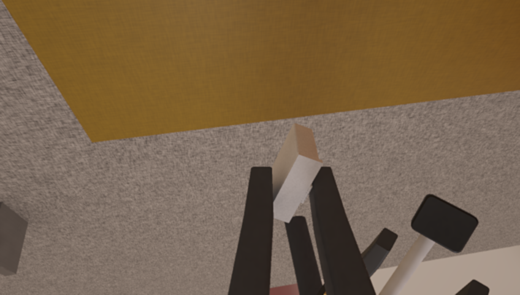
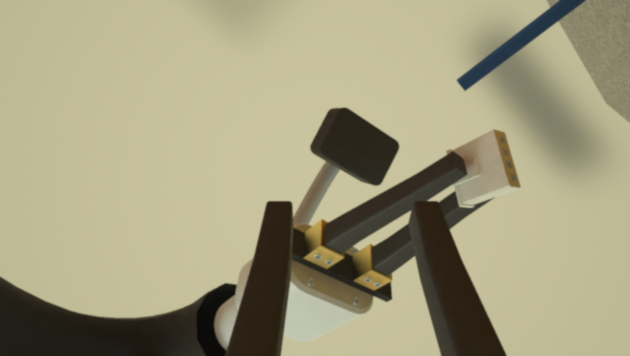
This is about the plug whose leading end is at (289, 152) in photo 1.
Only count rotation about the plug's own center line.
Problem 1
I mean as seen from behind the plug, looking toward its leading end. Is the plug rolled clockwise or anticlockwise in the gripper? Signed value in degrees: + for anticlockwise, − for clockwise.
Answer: -22
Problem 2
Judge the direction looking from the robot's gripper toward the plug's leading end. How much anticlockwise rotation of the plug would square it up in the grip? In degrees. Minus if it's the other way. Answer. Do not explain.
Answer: +22
